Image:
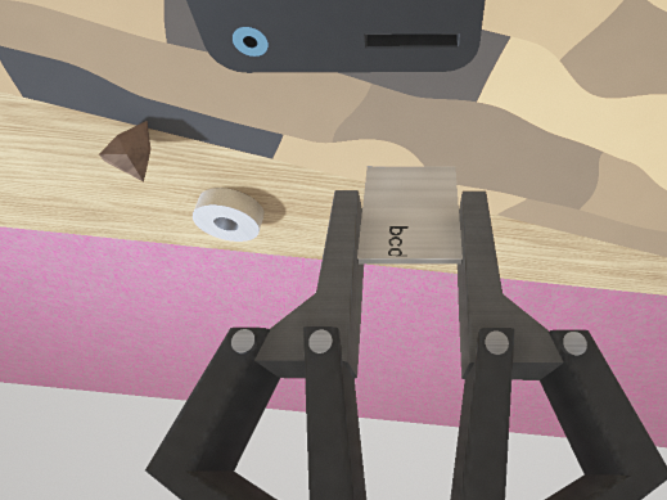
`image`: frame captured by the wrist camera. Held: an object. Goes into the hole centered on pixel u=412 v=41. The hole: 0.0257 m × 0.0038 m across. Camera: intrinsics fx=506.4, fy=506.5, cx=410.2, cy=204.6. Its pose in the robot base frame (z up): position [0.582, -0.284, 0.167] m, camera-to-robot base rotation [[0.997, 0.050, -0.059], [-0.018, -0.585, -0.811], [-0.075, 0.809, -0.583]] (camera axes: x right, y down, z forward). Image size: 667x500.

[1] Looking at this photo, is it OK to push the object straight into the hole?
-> No. Tilt the object's back end 8° away from the camera, pivoting on its leading end. Shift the object 18 mm toward the camera. Then push it straight in.

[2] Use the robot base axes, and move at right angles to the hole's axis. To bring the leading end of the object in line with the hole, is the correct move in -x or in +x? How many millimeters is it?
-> +x, 1 mm

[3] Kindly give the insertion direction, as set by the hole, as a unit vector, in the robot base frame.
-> [-0.08, 0.00, -1.00]

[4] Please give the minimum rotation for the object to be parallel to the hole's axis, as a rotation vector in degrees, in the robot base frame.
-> [8, 1, -1]

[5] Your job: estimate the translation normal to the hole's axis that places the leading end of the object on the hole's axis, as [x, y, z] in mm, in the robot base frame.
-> [0.6, 18.2, 0.0]
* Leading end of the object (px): (411, 168)
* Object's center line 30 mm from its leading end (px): (410, 254)
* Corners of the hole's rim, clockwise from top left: (365, 35), (458, 34), (457, 46), (366, 47)
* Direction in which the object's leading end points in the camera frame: [0.01, -0.72, 0.70]
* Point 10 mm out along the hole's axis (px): (412, 64)
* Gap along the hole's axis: 31 mm
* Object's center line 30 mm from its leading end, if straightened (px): (411, 265)
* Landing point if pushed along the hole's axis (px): (410, 91)
